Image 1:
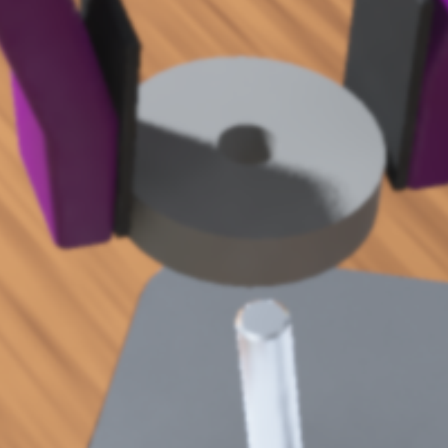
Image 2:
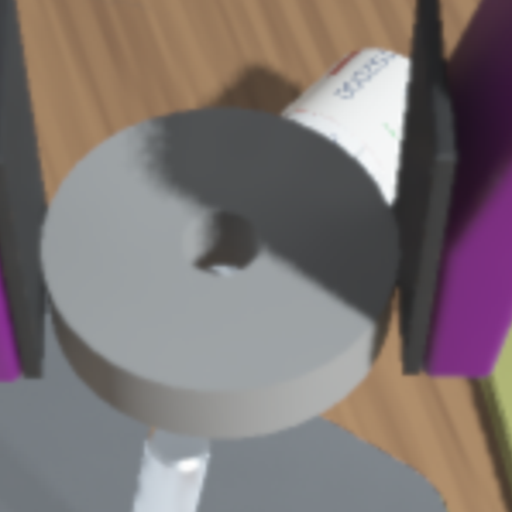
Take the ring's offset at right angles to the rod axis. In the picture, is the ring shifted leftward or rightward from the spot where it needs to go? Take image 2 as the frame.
It's shifted rightward.
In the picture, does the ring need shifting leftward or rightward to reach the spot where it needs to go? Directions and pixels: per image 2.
It needs shifting leftward.
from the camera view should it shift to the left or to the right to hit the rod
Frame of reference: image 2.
to the left
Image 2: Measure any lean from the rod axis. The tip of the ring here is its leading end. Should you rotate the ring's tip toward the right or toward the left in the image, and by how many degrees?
Toward the left, 9°
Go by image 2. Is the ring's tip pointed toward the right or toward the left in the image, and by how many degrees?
Toward the right, 9°
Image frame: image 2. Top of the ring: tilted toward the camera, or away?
Toward
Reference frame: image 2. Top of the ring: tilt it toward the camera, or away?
Away
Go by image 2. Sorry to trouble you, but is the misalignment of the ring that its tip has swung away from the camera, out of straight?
Yes
